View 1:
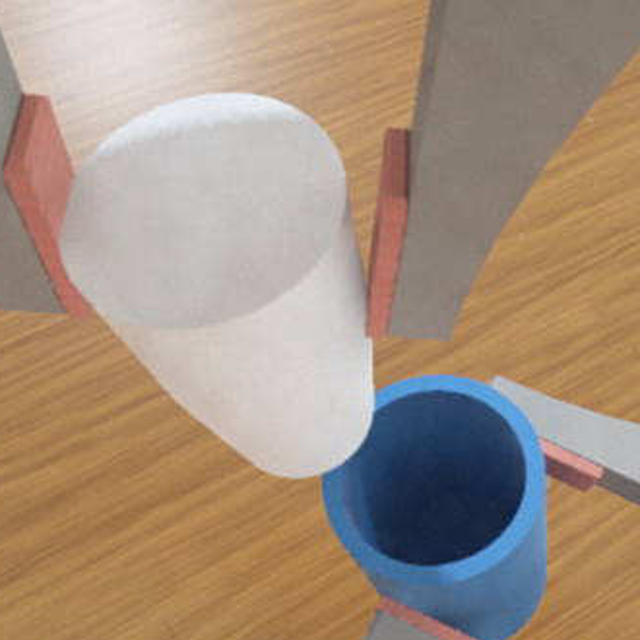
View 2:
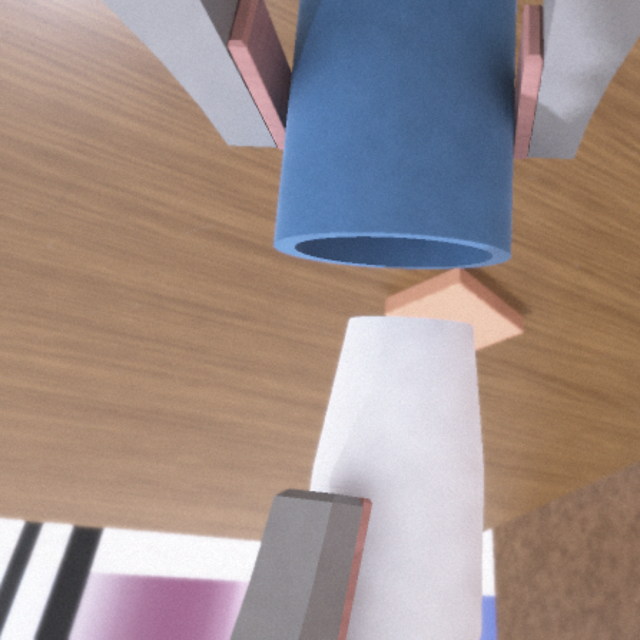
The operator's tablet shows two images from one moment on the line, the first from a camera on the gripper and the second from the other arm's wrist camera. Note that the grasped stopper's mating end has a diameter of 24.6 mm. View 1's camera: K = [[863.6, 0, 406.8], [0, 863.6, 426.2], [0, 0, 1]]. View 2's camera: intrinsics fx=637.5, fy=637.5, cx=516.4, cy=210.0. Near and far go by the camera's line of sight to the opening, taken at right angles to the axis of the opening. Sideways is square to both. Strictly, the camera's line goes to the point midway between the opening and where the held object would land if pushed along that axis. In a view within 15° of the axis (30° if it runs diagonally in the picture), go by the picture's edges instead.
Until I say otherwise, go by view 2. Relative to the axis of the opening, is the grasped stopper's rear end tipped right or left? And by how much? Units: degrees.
1° left
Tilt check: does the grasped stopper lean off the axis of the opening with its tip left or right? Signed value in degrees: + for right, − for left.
1
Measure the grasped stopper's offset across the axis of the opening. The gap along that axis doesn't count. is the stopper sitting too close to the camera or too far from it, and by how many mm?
too far from the camera, 17.3 mm
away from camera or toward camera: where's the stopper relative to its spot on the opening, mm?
away from camera, 17.3 mm
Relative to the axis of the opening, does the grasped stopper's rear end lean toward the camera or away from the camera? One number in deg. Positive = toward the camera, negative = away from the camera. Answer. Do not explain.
2
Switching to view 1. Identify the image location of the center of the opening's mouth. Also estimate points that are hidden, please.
(431, 474)
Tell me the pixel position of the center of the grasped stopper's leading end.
(302, 411)
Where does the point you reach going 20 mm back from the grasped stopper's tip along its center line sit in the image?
(263, 332)
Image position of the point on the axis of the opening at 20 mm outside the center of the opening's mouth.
(409, 409)
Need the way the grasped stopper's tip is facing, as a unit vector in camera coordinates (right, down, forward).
[0.10, 0.42, 0.90]
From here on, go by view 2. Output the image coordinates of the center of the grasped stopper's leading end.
(412, 322)
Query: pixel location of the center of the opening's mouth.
(396, 254)
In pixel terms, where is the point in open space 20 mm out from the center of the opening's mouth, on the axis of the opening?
(386, 412)
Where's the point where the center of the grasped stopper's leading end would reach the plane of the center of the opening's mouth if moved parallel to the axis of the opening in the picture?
(415, 270)
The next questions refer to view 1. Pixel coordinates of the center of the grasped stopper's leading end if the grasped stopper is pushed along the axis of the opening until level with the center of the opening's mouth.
(317, 436)
